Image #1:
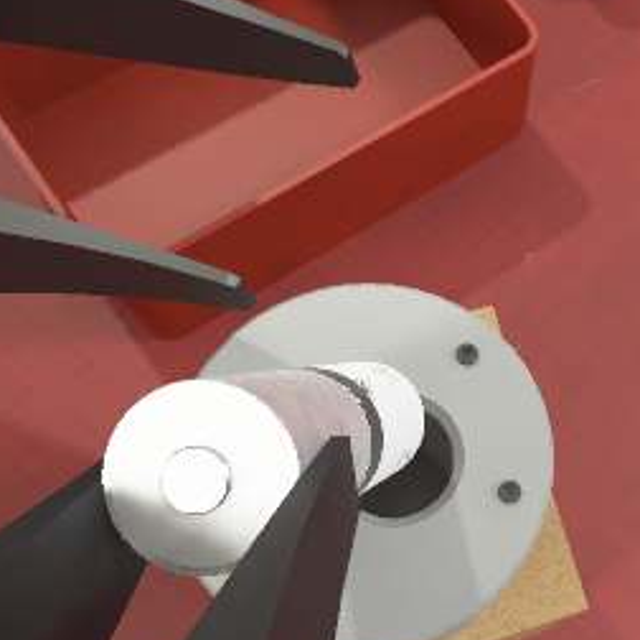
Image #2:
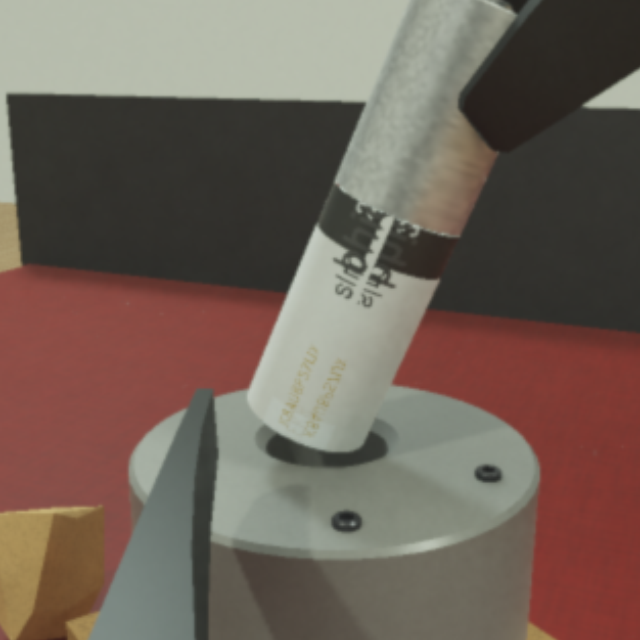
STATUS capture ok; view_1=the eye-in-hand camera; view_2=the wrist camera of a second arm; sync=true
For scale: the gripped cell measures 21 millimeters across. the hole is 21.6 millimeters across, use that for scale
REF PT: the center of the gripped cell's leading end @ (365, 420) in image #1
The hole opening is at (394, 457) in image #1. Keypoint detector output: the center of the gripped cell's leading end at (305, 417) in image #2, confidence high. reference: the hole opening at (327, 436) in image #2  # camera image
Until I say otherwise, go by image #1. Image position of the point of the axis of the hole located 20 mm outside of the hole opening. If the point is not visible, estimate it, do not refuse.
(389, 430)
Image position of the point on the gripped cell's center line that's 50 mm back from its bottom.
(266, 455)
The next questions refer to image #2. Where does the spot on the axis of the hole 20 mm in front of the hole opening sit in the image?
(327, 327)
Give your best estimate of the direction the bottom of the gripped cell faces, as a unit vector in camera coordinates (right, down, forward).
[-0.38, 0.87, 0.30]
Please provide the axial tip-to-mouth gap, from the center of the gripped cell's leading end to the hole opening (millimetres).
6.1 mm
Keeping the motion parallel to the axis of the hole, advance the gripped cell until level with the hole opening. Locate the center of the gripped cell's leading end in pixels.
(305, 451)
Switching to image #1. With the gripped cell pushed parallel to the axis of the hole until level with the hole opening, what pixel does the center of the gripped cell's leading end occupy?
(367, 429)
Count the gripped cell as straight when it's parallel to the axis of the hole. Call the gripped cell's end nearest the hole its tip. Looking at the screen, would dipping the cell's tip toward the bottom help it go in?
Yes
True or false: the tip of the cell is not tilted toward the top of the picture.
False
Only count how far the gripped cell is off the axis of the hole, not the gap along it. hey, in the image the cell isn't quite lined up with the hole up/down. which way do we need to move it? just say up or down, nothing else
down
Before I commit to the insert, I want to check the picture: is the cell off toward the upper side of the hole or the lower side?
It's off toward the upper side in the picture.
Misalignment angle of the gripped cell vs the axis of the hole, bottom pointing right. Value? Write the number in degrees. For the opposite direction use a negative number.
9
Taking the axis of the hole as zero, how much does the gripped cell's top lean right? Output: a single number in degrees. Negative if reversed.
-9
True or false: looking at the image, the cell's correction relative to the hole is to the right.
True
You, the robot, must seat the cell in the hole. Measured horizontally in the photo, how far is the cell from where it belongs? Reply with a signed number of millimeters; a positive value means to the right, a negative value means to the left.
-5.1 mm
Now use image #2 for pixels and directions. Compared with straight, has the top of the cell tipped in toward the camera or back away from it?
It has tipped 4 degrees in toward the camera.
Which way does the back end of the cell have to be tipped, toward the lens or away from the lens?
Away from the lens
